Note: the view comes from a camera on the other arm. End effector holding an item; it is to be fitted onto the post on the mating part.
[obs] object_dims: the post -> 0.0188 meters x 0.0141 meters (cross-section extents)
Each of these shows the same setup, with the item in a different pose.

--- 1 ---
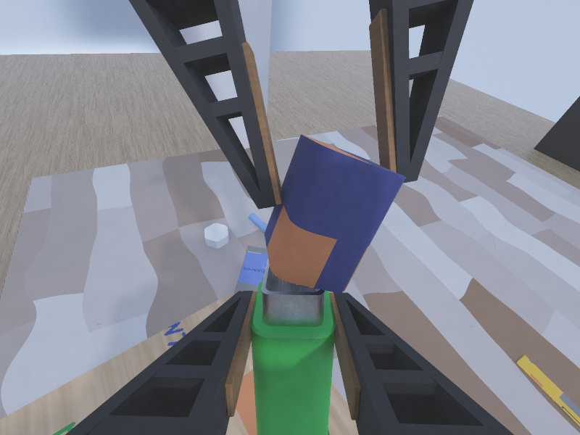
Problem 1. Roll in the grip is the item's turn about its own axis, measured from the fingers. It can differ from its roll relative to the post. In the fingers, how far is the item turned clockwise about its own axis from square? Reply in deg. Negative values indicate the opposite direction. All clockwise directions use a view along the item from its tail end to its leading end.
-11
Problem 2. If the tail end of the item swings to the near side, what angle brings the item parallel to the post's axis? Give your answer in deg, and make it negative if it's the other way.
-1
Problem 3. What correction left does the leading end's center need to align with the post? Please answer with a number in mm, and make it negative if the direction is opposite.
2.0
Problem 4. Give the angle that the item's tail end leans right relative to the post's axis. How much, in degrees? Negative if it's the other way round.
20
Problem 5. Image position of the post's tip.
x=293, y=271

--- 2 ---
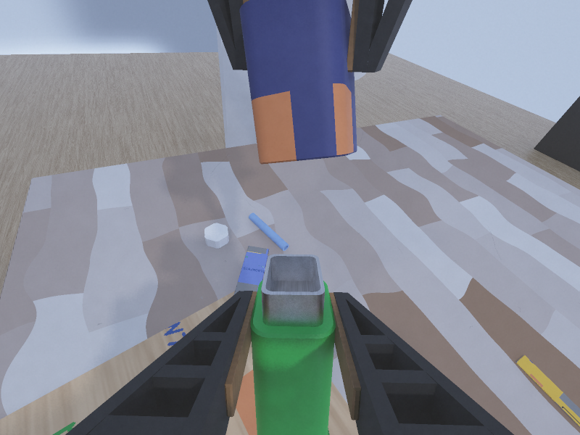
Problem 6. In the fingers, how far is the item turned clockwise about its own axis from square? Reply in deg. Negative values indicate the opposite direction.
-5
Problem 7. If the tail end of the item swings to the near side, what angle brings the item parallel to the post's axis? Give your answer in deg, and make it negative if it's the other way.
4
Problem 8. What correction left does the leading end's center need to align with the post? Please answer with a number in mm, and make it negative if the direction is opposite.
4.0
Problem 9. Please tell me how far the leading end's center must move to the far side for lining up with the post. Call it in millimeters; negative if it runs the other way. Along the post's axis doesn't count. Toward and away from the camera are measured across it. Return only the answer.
-2.9
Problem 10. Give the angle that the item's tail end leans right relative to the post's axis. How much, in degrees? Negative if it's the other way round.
-6
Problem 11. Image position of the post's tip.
x=293, y=271

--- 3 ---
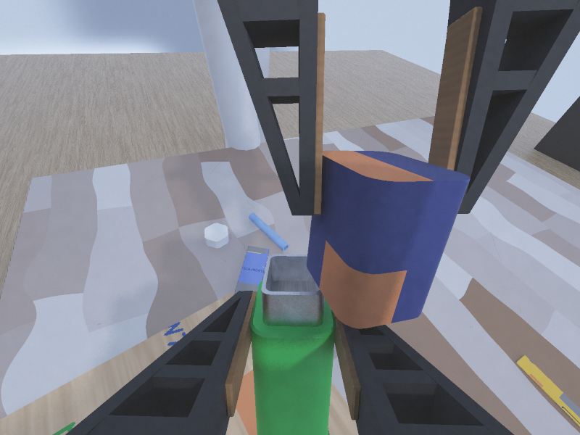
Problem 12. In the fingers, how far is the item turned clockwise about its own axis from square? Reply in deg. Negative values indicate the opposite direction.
-17
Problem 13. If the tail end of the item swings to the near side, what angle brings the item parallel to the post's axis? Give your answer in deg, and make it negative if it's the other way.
-4
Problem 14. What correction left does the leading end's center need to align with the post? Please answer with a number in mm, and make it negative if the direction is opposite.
14.9
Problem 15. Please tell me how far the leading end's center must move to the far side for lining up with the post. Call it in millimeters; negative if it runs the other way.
5.4
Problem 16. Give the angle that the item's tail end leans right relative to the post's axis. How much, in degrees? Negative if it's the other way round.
4
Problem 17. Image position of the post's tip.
x=293, y=271

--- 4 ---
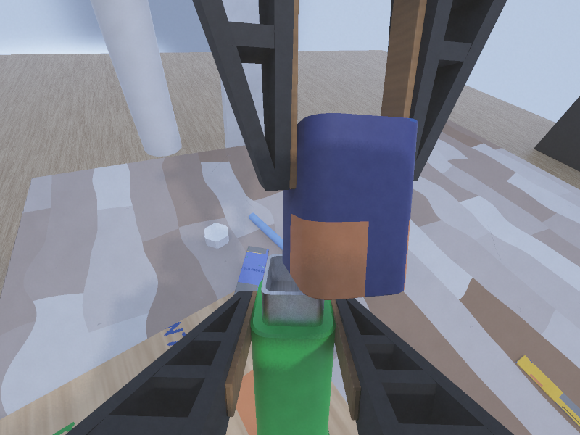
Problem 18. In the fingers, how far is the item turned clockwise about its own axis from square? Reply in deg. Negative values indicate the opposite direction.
3
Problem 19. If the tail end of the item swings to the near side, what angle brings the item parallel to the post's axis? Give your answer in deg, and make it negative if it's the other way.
12
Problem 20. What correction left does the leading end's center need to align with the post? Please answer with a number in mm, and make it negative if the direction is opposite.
9.1
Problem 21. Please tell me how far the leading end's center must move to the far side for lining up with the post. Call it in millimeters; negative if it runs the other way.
11.1
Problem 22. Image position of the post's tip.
x=293, y=271

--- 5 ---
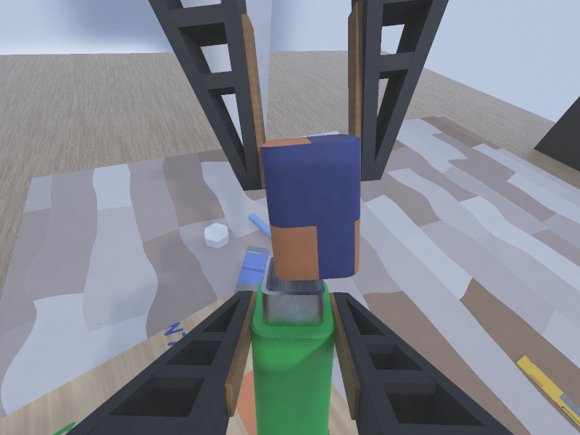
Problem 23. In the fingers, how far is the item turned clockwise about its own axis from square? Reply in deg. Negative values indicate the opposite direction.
0
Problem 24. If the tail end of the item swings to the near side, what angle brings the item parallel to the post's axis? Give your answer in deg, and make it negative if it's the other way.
-1
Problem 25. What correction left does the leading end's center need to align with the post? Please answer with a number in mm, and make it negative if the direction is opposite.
5.0
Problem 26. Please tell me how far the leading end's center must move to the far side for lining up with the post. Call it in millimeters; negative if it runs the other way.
-0.5
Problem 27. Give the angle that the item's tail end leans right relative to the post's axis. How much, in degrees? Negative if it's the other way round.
-5
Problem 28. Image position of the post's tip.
x=293, y=271

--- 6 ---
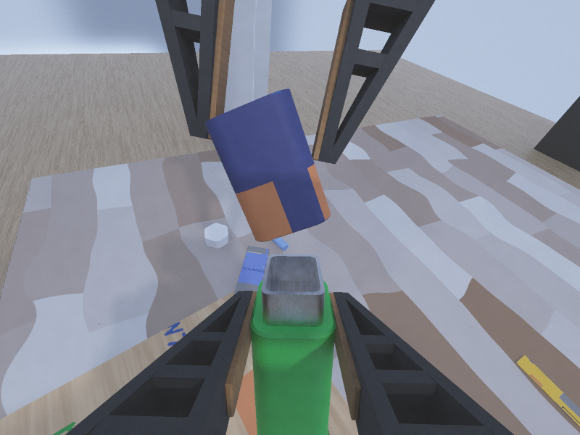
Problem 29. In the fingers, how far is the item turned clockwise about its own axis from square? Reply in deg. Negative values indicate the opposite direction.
0
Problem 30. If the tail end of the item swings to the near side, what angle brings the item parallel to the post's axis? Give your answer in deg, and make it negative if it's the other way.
1
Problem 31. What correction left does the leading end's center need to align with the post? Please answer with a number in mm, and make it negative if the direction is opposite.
0.0
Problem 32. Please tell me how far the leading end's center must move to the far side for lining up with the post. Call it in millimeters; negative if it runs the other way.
-5.6
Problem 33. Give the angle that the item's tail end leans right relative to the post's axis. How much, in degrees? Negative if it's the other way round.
-20
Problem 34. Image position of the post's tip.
x=293, y=271

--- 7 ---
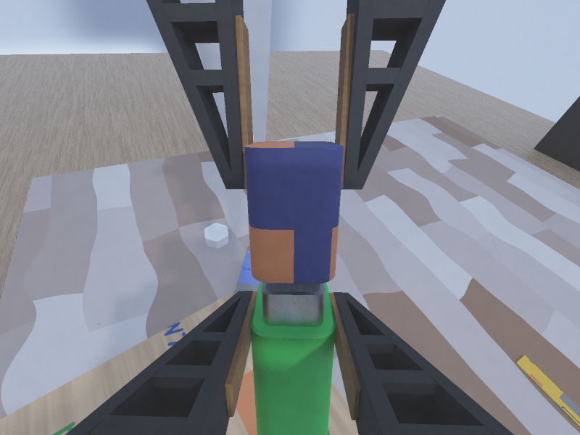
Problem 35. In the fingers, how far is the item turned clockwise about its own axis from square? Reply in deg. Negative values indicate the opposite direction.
0
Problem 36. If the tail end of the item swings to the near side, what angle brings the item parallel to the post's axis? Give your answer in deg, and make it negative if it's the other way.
0
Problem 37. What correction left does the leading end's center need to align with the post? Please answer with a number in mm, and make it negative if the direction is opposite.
0.0
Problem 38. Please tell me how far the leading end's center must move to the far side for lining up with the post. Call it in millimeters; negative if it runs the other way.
0.0
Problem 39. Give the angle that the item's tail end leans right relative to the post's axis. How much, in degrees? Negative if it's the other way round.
0
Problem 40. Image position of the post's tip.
x=293, y=271

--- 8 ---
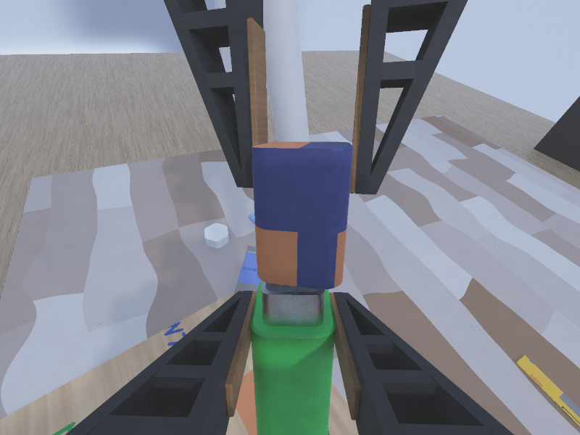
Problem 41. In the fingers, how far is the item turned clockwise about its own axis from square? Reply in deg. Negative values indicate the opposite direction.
-4
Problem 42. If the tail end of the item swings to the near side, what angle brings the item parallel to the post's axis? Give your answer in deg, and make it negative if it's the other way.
0
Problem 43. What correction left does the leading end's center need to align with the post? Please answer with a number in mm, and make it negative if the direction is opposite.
2.5
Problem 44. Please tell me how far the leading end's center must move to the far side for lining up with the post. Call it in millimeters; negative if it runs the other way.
1.1
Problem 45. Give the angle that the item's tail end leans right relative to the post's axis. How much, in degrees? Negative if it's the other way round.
0
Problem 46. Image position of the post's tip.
x=293, y=271
